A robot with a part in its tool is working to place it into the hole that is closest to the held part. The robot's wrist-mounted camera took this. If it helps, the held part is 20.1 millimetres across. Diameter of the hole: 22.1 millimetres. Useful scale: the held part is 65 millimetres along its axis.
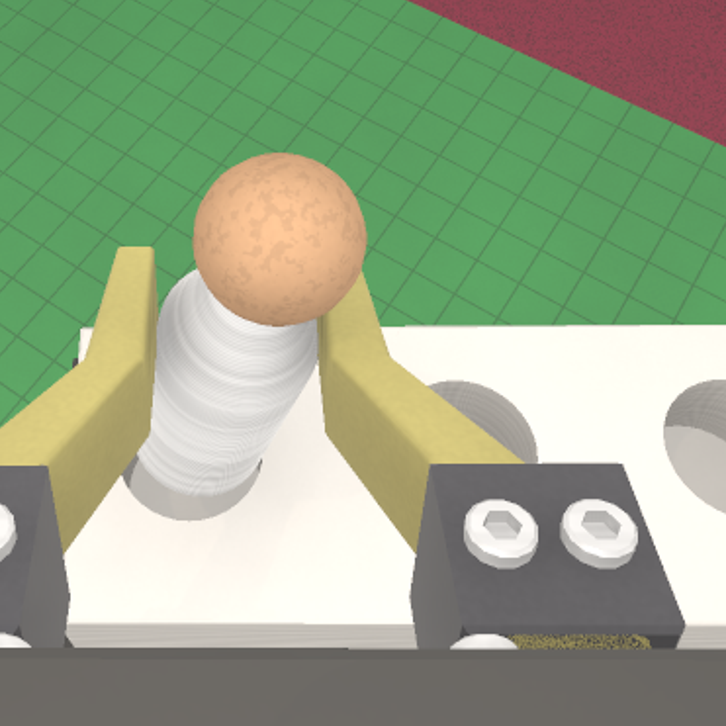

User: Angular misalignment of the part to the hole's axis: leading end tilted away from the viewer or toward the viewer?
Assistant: away
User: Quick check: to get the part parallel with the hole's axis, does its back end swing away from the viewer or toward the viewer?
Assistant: away
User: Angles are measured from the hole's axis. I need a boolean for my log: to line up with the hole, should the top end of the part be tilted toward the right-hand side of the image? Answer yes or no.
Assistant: no
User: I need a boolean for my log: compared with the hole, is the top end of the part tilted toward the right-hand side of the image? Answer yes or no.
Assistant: yes
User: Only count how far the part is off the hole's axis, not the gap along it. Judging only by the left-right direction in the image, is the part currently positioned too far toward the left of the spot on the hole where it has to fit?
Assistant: No
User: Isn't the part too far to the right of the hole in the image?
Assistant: Yes
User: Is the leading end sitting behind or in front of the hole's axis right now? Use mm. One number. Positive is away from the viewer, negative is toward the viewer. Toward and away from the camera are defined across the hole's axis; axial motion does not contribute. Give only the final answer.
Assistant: 1.3
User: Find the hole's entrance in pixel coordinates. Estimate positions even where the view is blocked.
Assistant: [190, 448]
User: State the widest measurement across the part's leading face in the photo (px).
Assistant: 128
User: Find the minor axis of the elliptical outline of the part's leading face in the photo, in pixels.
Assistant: 119
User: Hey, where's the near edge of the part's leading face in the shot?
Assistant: [205, 493]
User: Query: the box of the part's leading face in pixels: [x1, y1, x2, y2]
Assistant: [135, 372, 260, 493]
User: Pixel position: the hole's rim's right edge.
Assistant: [262, 440]
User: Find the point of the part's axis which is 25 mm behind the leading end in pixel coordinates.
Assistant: [227, 362]
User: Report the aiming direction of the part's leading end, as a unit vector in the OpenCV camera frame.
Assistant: [-0.16, 0.51, 0.84]
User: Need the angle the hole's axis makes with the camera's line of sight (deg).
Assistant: 20
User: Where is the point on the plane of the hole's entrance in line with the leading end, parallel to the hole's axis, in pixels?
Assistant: [199, 439]
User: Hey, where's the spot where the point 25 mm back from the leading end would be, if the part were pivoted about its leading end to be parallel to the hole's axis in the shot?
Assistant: [191, 360]
